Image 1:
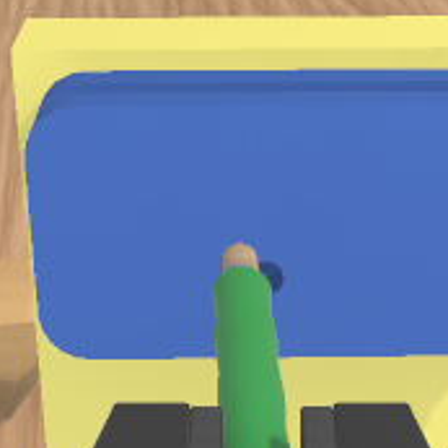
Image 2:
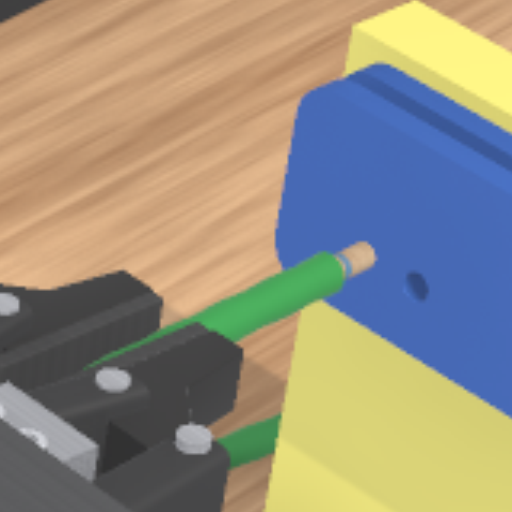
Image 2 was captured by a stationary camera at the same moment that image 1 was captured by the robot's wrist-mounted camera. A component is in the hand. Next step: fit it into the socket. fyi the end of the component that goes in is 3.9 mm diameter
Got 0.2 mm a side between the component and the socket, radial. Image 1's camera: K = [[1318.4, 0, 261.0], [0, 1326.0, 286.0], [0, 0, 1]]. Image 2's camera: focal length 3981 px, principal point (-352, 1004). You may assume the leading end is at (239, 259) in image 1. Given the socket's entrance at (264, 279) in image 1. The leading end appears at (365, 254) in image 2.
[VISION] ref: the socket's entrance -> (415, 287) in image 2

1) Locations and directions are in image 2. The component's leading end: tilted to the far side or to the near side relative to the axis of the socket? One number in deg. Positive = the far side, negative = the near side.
1.2
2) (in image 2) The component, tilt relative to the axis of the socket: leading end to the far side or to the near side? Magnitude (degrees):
1.2° to the far side
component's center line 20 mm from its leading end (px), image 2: (267, 302)
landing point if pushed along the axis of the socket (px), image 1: (238, 224)
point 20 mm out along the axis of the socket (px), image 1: (269, 368)
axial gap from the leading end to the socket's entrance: 8.9 mm
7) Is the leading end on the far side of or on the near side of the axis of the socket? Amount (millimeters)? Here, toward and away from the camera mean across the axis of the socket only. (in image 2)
2.8 mm to the near side
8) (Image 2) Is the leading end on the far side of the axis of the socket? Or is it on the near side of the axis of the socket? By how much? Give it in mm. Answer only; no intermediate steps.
2.8 mm to the near side
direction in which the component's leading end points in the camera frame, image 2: [0.75, -0.42, 0.51]
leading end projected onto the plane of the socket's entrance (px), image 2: (408, 234)
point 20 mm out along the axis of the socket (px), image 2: (317, 333)
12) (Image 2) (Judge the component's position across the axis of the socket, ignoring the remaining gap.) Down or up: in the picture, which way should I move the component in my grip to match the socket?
down
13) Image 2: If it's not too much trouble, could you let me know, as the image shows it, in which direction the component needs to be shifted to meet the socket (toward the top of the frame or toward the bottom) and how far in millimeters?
Toward the bottom of the frame, 7.0 mm
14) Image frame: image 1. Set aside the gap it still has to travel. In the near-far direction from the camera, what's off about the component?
It's too near the camera.
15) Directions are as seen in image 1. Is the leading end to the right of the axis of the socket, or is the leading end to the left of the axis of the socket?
left
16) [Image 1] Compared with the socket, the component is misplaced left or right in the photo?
Left
